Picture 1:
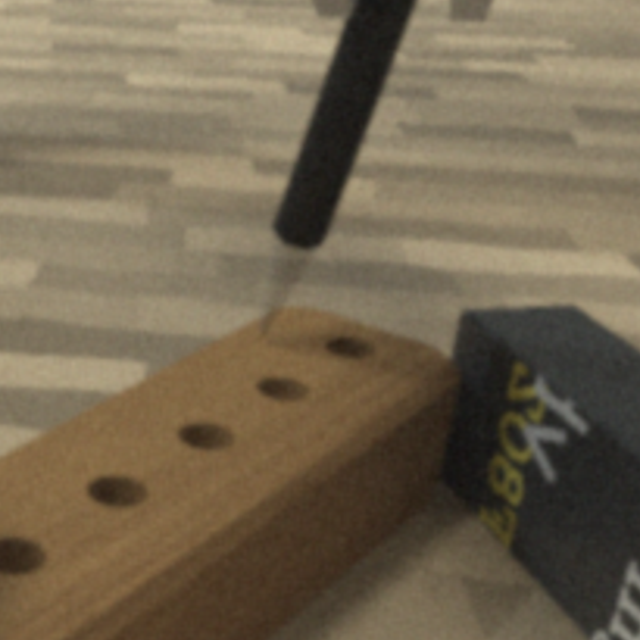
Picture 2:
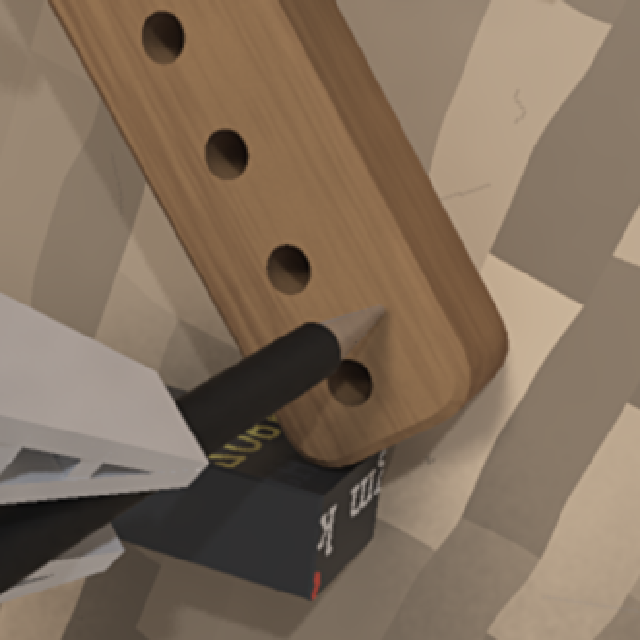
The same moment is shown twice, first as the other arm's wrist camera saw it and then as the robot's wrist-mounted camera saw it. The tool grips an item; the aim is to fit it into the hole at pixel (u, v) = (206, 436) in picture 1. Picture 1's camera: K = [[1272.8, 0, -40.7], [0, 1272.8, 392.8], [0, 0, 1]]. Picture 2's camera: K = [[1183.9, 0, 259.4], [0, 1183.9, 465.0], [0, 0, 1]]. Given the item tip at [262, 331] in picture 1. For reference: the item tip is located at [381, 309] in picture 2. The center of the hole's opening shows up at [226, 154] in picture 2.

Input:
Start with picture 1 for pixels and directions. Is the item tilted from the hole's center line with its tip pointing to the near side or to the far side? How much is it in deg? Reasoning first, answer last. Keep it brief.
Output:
If it were straight, the item would be seen about 66° from end-on
It's seen about 62° from end-on
Its tail end leans 66 - 62 = 4° to the near side, so its tip points to the far side
Answer: far side, 4°
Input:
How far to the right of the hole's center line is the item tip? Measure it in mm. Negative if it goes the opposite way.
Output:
6.2
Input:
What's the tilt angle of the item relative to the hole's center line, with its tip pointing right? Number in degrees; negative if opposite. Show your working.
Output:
Tip at [262, 331]
50 mm back along its center line: [372, 33]
If it were straight, that would be at [303, 15]
The difference has a component of 69.1 px right
At about 7.29 px/mm, that's 69.1 / 7.29 = 9.5 mm
Its tail end leans asin(9.5 / 50) = 11° that way, so its tip points left
Answer: -11
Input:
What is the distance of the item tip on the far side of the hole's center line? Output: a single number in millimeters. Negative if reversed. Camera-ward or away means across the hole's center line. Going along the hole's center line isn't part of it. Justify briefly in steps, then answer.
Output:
Picture 1: tip at [262, 331], hole at [206, 436]
Picture 2: tip at [381, 309], hole at [226, 154]
Let g be the gap along the axis, d the offset away from picture 1's camera, and s the offset to the right in picture 1
s ≈ 6.2 mm
In picture 1 it looks 17.9 mm out along the axis: 0.88 g + 0.48 d - 0.01 s = 17.9
In picture 2 it looks -18.2 mm out along the axis: 0.48 g - 0.66 d + 0.58 s = -18.2
Solving: g = 1.7 mm, d = 34.3 mm
Answer: 34.3
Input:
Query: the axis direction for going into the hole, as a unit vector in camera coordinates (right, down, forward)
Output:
[-0.01, 0.89, 0.46]
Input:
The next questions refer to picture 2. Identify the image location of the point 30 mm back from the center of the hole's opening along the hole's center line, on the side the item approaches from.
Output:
[123, 177]
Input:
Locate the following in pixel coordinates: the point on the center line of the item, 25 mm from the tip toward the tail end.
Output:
[289, 366]
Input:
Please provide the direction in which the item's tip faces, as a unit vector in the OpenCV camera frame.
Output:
[0.58, -0.41, 0.70]
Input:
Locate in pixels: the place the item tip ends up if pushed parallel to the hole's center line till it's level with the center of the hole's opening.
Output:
[385, 307]
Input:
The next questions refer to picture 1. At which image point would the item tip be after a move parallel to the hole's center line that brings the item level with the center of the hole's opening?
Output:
[261, 341]
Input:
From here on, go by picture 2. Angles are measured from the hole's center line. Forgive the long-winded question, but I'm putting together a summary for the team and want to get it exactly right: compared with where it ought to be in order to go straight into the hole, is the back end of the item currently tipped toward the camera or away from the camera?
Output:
Away
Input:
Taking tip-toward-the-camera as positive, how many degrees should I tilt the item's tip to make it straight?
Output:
-12 degrees
